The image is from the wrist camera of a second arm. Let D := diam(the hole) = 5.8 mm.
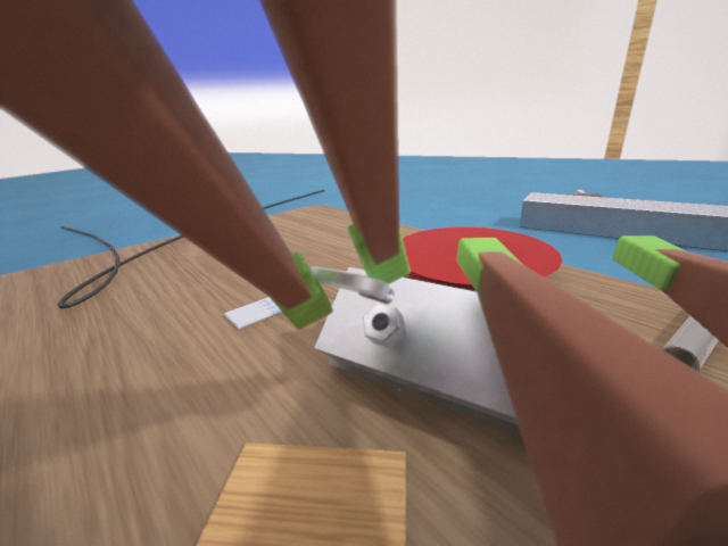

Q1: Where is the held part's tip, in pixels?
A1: (387, 296)

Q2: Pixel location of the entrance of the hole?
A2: (380, 321)

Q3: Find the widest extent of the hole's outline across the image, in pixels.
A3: 19

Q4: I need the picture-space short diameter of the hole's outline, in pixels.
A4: 17

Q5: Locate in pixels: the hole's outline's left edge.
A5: (371, 322)

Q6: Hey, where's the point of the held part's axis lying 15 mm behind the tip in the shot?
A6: (357, 285)

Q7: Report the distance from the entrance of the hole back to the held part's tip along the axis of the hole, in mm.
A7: 5.3

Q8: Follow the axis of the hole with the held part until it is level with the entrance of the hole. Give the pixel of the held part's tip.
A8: (393, 302)

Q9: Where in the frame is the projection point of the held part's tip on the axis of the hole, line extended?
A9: (374, 315)

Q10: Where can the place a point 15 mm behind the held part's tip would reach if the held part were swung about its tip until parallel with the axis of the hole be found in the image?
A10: (369, 272)

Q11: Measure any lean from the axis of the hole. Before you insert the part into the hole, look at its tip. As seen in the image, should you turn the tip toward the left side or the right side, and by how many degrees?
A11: The left side, 13 degrees

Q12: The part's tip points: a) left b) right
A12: b

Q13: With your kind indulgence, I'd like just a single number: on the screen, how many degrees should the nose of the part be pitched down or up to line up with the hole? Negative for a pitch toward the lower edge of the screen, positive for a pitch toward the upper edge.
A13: -10°

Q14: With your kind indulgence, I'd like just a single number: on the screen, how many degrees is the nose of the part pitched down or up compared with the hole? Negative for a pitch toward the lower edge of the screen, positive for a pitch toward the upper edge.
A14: +10°

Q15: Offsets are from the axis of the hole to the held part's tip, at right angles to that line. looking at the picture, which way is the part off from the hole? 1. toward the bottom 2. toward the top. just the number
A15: 2

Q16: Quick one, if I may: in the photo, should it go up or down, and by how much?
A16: Down, 5.4 mm
